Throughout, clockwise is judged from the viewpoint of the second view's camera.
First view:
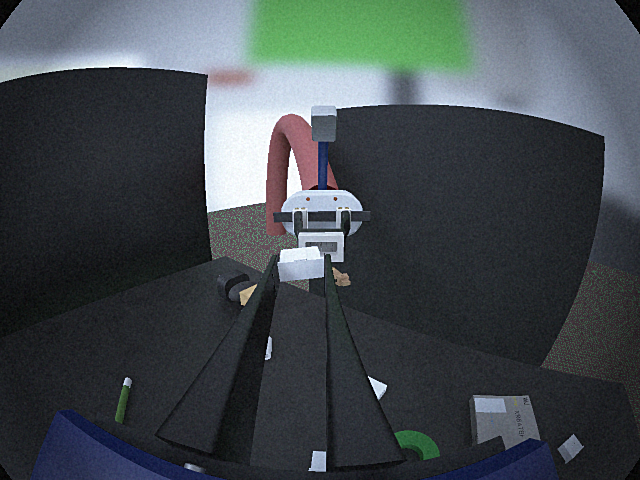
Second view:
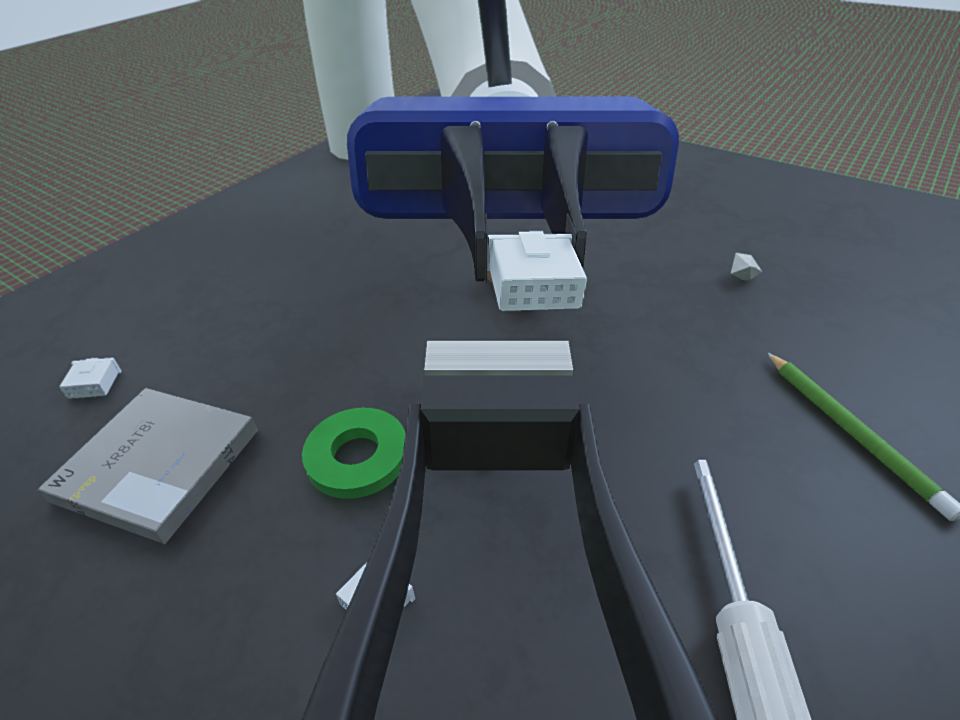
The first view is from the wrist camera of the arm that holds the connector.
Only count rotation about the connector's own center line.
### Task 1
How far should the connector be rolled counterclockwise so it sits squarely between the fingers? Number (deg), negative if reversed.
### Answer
3
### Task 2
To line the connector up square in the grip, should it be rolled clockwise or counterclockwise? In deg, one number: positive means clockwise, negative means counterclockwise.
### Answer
-3
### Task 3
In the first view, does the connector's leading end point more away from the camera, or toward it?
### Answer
Away
